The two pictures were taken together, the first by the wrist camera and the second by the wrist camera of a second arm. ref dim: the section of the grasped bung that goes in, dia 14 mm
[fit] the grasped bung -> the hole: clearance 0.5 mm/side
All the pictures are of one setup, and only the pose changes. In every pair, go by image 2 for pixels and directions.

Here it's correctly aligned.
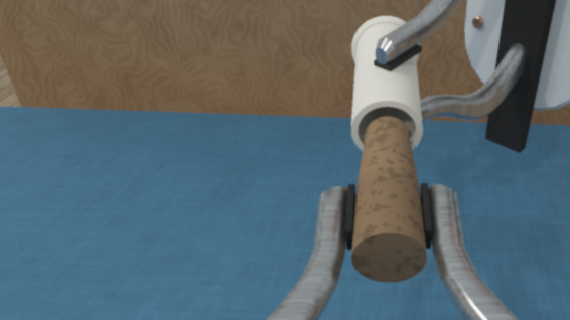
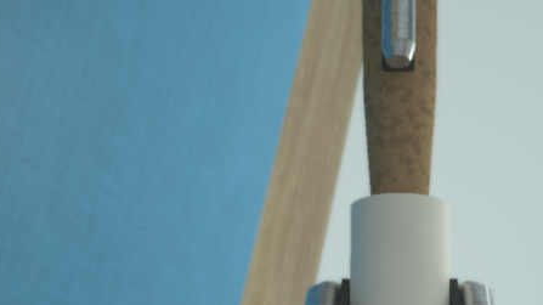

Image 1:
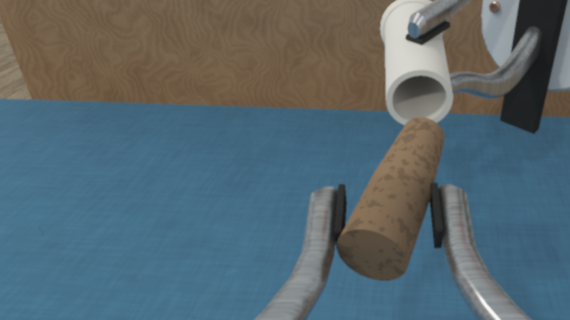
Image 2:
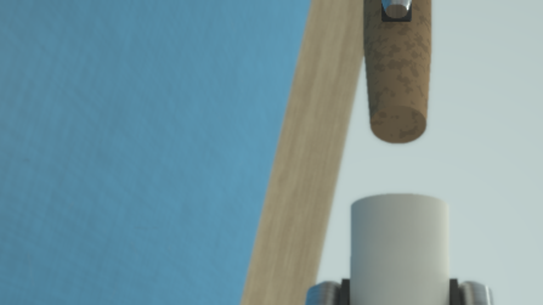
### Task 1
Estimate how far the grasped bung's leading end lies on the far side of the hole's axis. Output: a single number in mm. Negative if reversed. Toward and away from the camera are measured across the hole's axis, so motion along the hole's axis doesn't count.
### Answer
0

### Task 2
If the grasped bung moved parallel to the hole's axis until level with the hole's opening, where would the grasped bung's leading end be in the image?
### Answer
(398, 207)

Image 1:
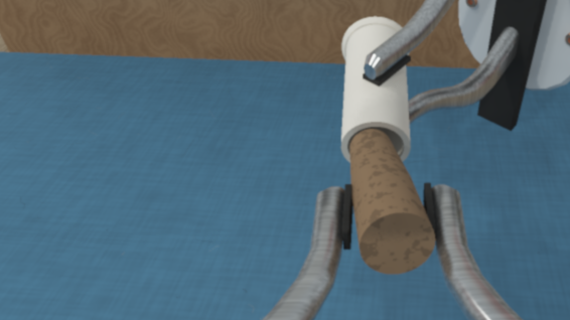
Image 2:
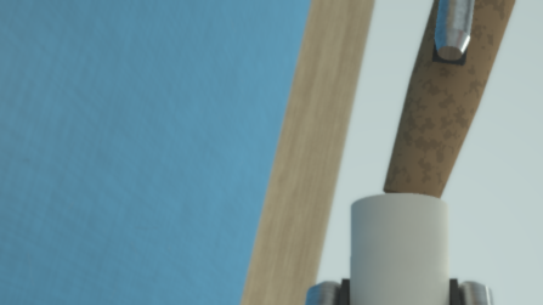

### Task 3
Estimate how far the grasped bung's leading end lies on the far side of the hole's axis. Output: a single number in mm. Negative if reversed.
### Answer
1

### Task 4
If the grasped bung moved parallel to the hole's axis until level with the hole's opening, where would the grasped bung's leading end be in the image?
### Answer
(409, 209)

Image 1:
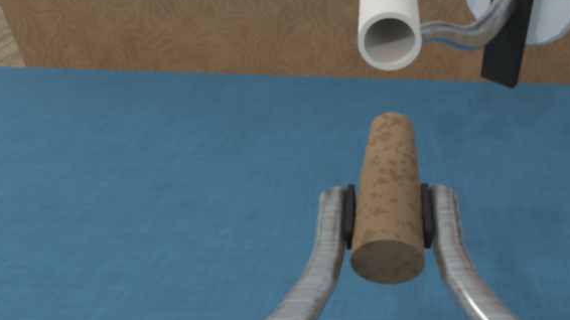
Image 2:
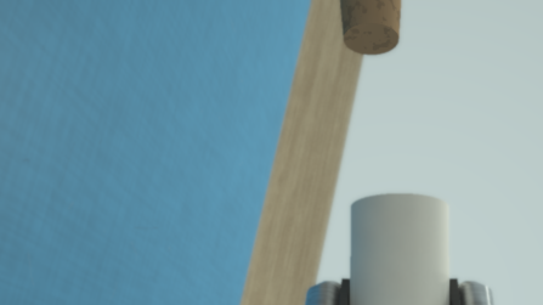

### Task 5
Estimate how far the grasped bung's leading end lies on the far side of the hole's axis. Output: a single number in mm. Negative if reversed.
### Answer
0

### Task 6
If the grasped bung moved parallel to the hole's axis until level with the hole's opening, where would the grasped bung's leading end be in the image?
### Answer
(370, 207)

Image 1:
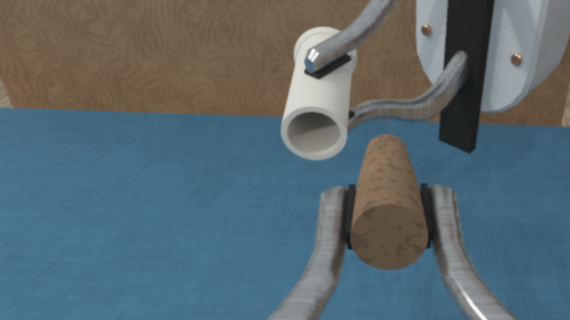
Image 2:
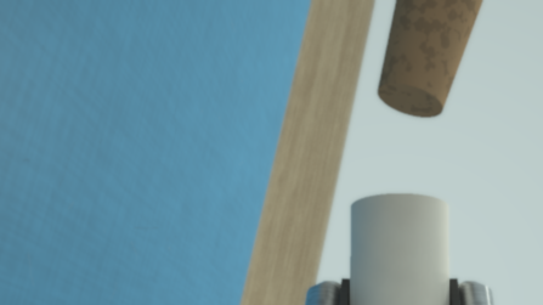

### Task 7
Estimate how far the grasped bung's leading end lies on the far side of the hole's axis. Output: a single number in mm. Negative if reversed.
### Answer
-20

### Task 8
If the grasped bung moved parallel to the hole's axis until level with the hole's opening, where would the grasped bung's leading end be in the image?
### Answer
(410, 171)
